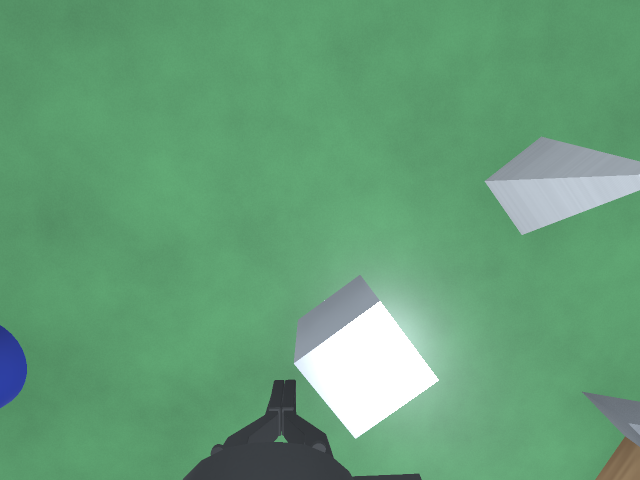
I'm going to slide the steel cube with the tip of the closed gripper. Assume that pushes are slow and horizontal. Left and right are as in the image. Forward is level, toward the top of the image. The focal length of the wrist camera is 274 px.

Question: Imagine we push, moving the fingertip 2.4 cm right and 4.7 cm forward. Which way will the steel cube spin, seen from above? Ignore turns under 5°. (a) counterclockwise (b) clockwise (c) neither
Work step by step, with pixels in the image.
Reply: The push goes from (285, 392) to (327, 311).
In the image, it goes mostly up.
The center of mass is at (358, 345). Projected to the push's height, it's at (353, 333).
The push's line passes left of the center of mass.
Pushing up, left of the center of mass, turns it clockwise.
Answer: b
